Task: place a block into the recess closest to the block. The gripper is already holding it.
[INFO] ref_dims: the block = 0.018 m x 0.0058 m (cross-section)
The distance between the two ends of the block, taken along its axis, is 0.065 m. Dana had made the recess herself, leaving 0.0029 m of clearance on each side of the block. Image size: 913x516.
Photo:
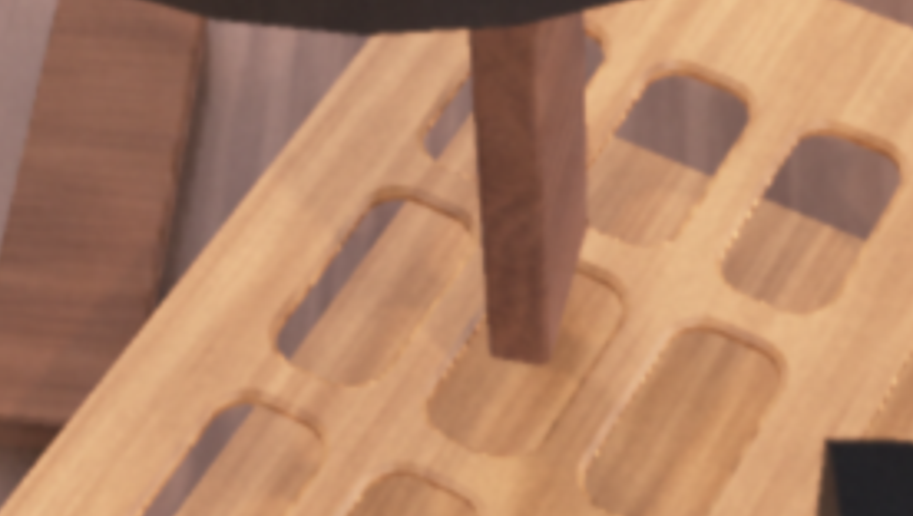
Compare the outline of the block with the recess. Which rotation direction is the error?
Counterclockwise
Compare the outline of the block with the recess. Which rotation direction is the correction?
Clockwise
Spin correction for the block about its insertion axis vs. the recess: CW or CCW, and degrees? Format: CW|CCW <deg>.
CW 15
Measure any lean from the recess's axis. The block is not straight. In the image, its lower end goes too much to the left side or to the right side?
right
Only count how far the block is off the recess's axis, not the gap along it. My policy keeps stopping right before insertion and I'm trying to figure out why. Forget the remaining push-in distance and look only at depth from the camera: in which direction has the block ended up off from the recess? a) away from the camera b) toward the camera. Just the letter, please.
a
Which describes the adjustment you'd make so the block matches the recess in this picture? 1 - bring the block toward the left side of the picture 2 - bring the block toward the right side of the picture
1
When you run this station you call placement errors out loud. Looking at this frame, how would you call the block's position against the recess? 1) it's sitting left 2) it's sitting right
2
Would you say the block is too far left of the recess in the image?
No
